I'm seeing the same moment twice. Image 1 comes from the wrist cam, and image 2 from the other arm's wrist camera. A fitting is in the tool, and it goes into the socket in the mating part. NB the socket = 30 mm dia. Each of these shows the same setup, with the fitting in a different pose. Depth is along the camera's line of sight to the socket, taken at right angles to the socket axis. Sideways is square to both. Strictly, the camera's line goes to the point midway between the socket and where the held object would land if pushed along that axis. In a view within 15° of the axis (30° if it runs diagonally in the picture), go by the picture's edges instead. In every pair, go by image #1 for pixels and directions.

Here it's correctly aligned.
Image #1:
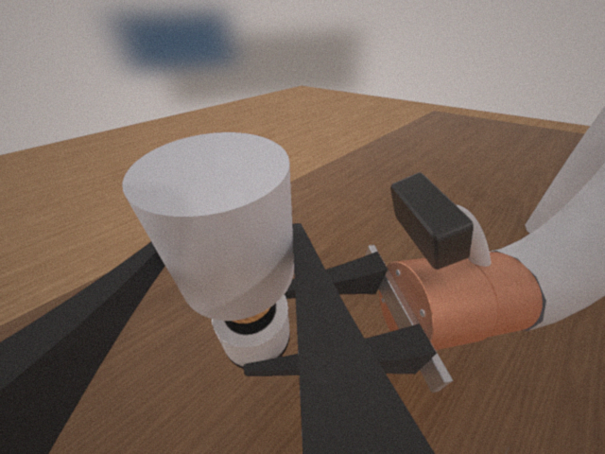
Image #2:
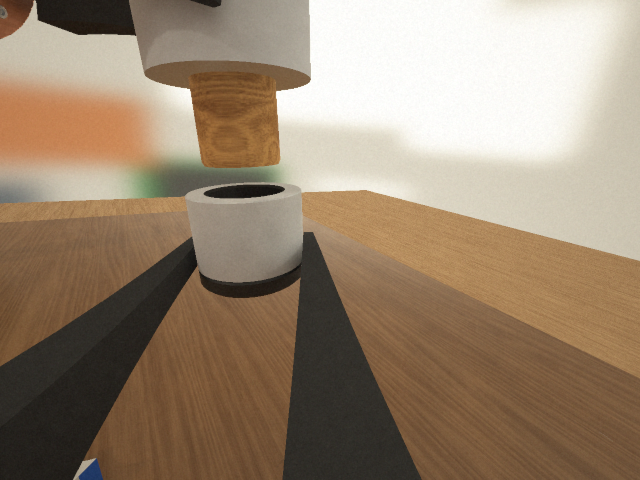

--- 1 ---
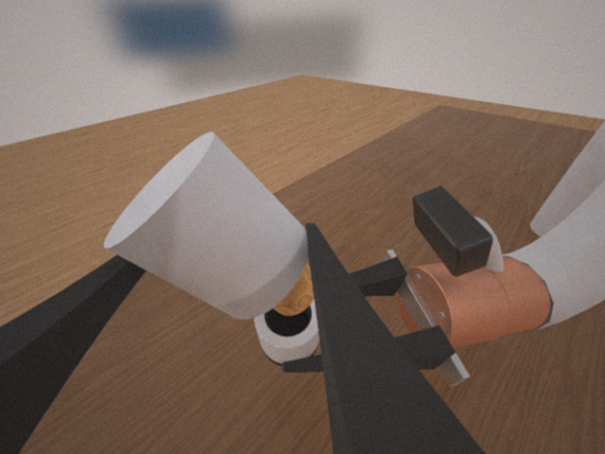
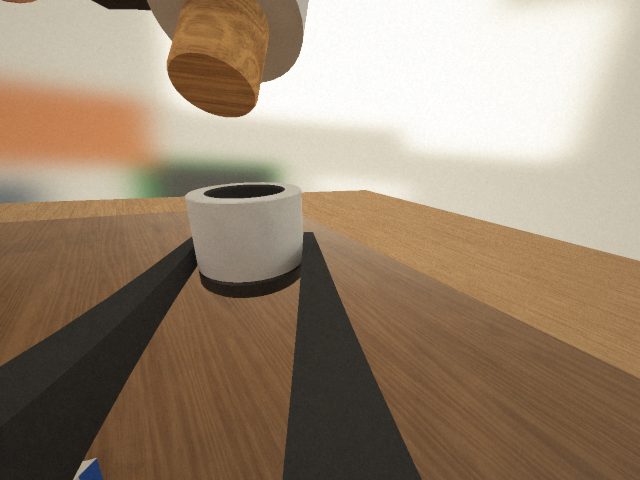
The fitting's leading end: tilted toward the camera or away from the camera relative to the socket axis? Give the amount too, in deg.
3.7 degrees toward
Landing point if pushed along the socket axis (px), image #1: [297, 319]
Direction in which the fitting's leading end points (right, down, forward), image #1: [0.57, 0.58, 0.58]
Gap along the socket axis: 35.4 mm

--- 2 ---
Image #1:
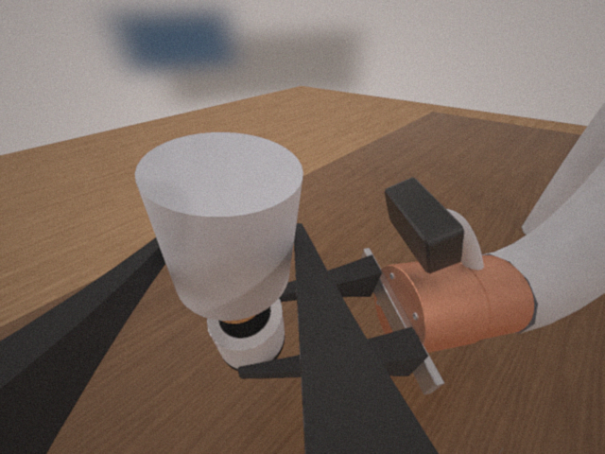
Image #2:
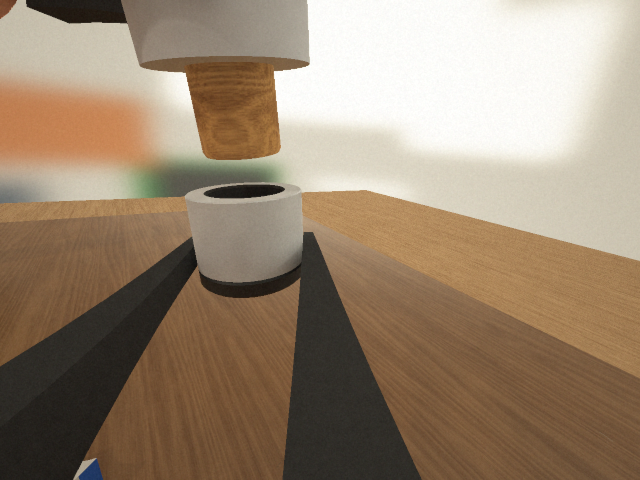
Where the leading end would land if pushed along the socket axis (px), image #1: [241, 312]
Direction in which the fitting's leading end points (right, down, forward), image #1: [-0.11, 0.73, 0.68]
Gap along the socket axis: 14.4 mm

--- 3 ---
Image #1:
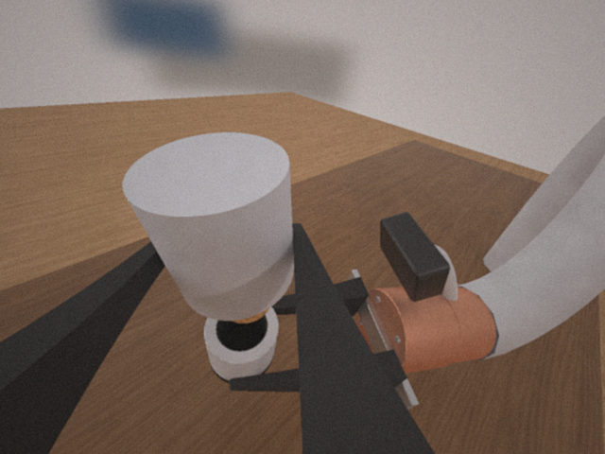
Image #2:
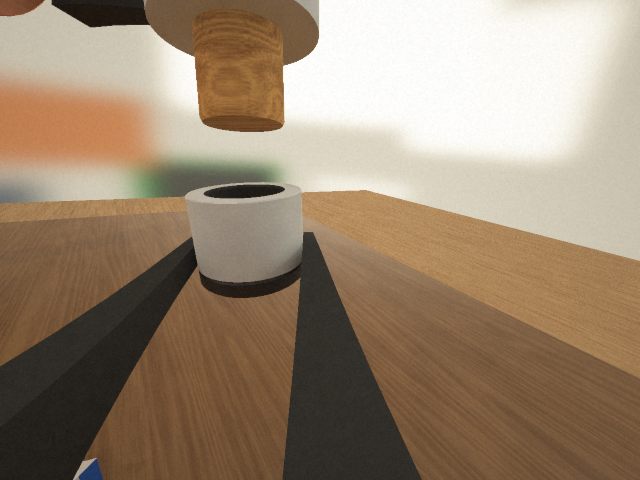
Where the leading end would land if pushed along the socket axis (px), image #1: [247, 321]
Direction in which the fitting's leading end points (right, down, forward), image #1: [0.01, 0.73, 0.69]
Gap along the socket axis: 24.4 mm
